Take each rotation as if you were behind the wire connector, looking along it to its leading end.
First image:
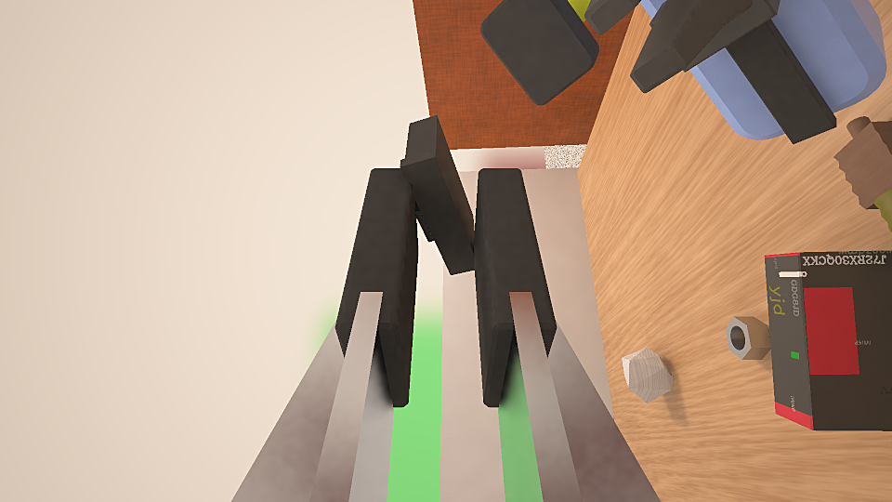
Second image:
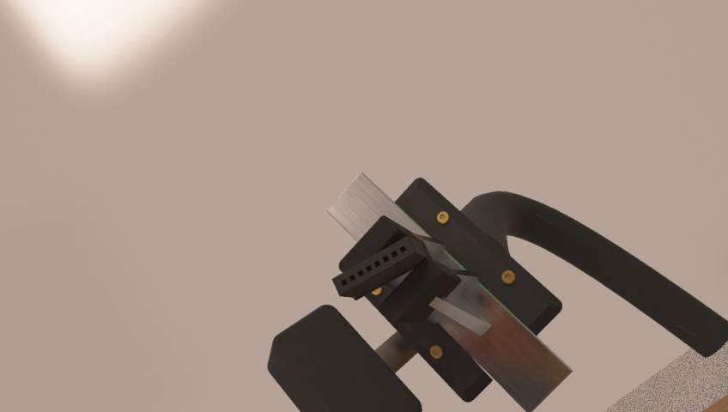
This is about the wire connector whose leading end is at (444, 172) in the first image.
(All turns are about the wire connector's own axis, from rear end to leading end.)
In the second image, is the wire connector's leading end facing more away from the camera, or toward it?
toward

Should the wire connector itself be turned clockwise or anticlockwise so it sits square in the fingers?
clockwise
